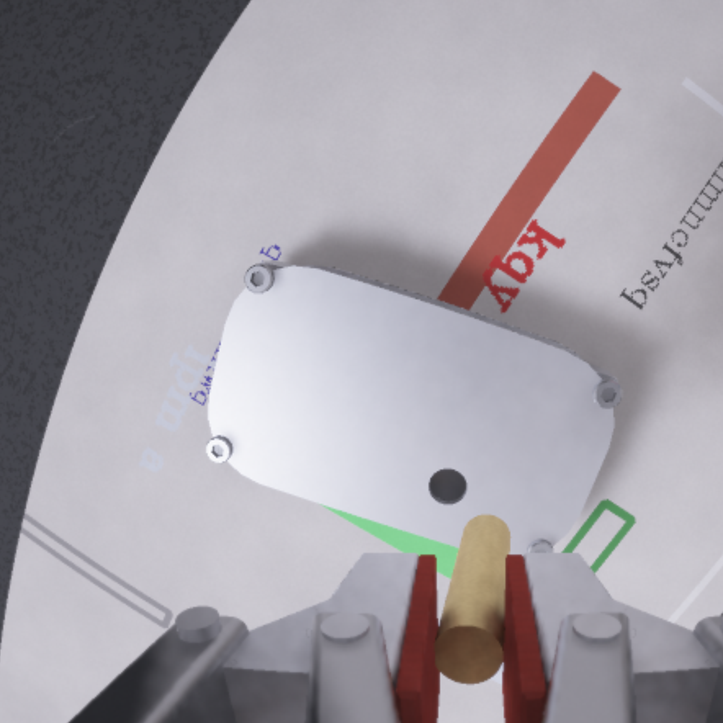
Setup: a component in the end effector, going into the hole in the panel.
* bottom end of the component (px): (486, 536)
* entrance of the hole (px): (447, 486)
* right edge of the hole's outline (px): (467, 487)
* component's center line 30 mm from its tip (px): (473, 620)
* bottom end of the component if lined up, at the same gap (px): (441, 553)
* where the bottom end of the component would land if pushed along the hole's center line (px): (483, 473)
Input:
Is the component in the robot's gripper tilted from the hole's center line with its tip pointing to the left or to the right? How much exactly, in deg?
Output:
right, 5 deg
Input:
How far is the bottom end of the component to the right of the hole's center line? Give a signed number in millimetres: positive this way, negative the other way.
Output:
8.0
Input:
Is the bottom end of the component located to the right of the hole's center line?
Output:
yes
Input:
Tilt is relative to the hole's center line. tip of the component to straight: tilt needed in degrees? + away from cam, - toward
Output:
-4°
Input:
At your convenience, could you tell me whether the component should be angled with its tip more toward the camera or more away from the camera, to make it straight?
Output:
Toward
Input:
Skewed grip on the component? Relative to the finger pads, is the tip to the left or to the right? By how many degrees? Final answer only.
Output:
right, 5 deg
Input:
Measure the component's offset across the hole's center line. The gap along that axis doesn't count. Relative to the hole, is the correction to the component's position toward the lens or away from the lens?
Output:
Away from the lens
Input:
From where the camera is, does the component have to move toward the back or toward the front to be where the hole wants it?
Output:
back
